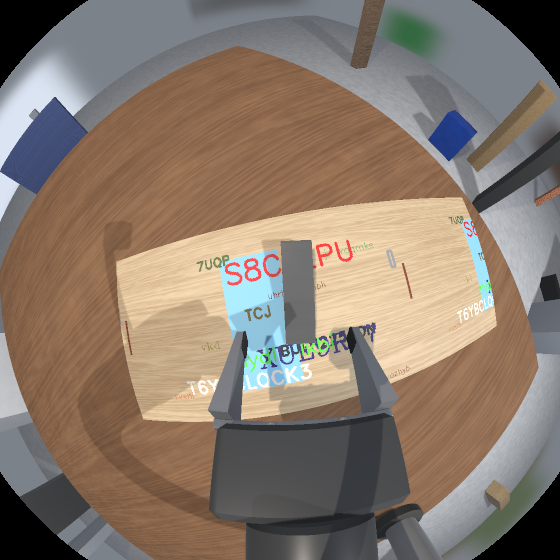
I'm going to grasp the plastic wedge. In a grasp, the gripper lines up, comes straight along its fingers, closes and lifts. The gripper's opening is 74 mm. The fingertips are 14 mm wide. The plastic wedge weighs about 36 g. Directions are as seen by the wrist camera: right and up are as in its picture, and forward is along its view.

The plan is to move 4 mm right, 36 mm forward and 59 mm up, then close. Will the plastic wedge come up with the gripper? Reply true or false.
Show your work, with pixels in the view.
Open fingertips: (257, 259) and (340, 257)
Their height above the table: 35 mm
Way in: clear.
Between the pads: nothing. They close 13 mm short of it.
Answer: false
